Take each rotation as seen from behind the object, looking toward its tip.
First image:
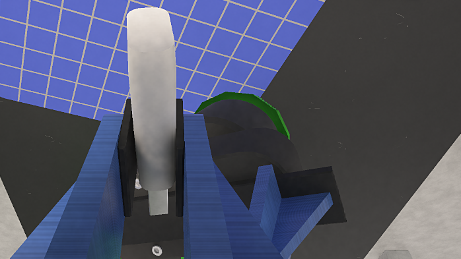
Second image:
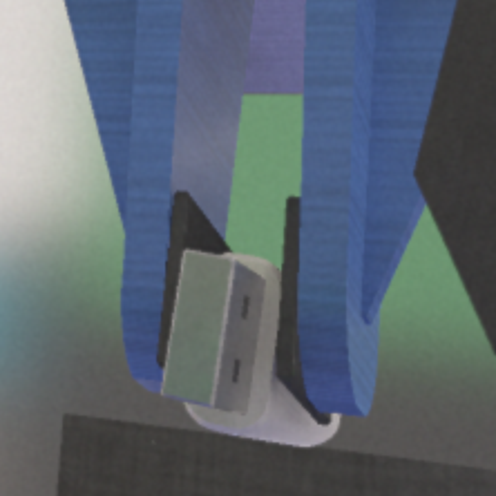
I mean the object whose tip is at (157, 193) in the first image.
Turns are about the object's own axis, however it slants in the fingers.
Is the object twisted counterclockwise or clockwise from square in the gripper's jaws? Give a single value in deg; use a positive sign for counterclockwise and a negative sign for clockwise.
+6
